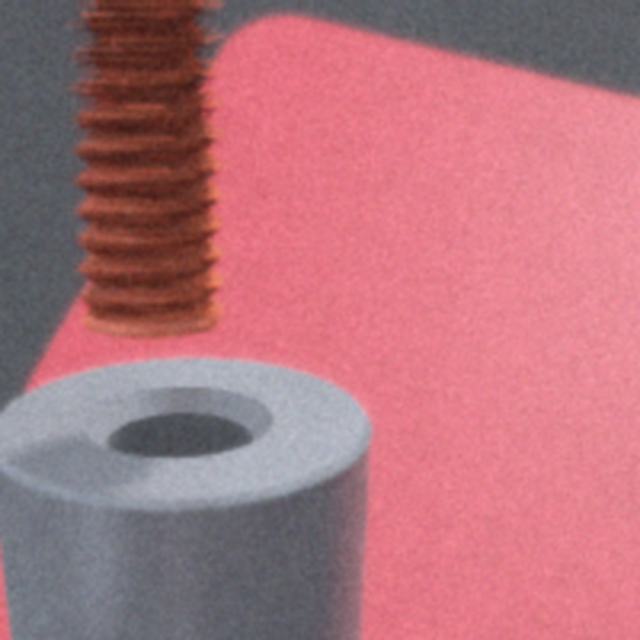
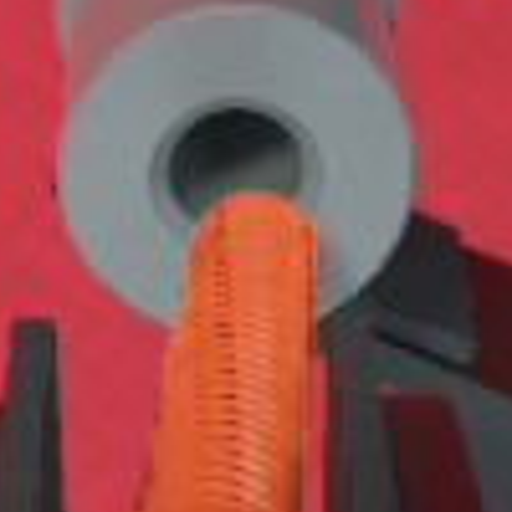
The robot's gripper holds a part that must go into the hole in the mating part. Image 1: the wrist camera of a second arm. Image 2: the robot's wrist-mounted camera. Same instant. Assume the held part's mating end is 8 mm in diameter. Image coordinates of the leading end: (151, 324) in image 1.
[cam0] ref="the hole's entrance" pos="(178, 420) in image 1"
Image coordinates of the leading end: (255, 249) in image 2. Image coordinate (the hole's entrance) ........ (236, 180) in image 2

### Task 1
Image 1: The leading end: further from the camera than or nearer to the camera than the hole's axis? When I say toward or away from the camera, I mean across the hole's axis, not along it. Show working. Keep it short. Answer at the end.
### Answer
Image 1: leading end at (151, 324), hole at (178, 420)
Image 2: leading end at (255, 249), hole at (236, 180)
Let g be the gap along the axis, d the offset away from image 1's camera, and s the offset to the right in image 1
s ≈ -1.3 mm
In image 1 it looks 5.2 mm out along the axis: 0.93 g + 0.37 d = 5.2
In image 2 it looks 0.9 mm across the axis (right is positive): -0.9 d + 0.44 s = 0.9
Solving: g = 6.2 mm, d = -1.6 mm
Final answer: nearer
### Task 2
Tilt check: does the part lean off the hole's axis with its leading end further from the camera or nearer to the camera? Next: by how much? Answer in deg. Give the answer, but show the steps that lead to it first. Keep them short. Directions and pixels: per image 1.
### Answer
If it were straight, the part would be seen about 72° from end-on
It's seen about 78° from end-on
Its back end leans 78 - 72 = 6° further from the camera, so its leading end points nearer to the camera
Final answer: nearer, 6°
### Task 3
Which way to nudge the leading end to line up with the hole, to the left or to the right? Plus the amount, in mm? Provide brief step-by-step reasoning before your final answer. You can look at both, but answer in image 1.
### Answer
Leading end at (151, 324), hole at (178, 420)
Gap along the axis ≈ 6.2 mm
Pushed straight in, it lands at (157, 432)
Its miss has a component of 22.1 px to the left
Scale that way ≈ 17.29 px/mm
Offset = 22.1 / 17.29 = 1.3 mm
Final answer: right, 1.3 mm
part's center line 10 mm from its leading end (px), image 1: (147, 124)
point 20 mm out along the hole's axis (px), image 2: (245, 328)
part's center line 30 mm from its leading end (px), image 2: (223, 479)
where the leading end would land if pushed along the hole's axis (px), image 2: (251, 206)
